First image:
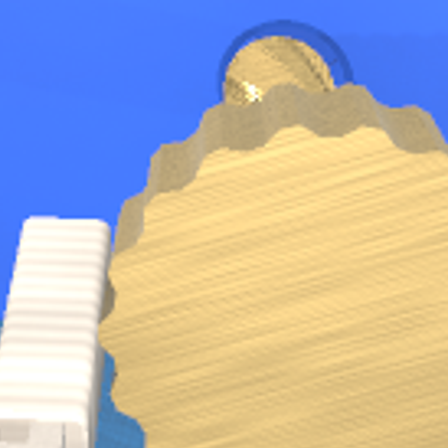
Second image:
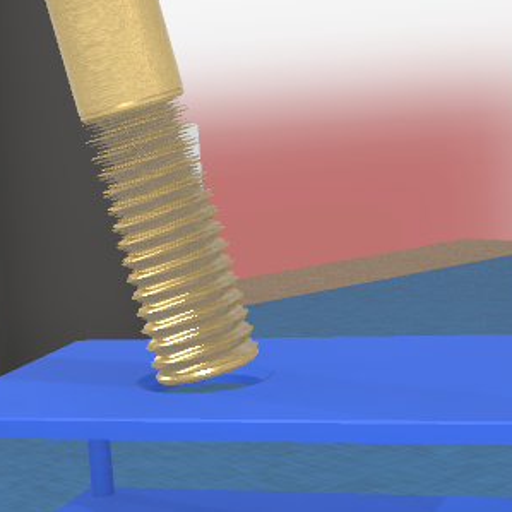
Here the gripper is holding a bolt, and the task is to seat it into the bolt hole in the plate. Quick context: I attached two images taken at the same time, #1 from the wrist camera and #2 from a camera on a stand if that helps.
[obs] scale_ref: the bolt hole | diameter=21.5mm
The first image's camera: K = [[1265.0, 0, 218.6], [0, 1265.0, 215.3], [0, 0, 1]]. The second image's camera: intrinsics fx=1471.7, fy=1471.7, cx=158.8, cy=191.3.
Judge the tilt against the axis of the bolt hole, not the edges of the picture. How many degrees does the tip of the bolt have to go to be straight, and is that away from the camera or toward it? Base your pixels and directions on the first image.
9°, toward the camera
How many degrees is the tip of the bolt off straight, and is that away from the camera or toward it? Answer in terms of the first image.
9°, away from the camera
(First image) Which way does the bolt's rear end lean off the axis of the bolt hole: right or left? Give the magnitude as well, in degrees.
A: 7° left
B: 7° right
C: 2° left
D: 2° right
B
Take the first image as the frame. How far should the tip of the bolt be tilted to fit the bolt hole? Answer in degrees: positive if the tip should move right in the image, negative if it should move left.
+7°
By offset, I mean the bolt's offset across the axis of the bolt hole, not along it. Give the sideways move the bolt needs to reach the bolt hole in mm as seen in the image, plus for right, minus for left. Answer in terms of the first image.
+1.2 mm
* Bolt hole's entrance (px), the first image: x=285, y=86
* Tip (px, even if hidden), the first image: x=277, y=87
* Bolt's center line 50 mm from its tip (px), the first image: x=293, y=179
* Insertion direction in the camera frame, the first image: [0.15, -0.47, 0.87]
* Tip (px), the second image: x=208, y=368
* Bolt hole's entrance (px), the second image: x=205, y=377
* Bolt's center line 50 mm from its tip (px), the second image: x=131, y=102
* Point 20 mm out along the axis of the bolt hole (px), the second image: x=196, y=268
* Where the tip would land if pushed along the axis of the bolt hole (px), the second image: x=209, y=378
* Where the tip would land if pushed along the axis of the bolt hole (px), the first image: x=278, y=83
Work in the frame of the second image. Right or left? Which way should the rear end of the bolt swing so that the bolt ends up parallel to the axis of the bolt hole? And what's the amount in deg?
Right, 11°
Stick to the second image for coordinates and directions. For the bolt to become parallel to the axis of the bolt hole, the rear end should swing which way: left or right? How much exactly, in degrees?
Right, 11°
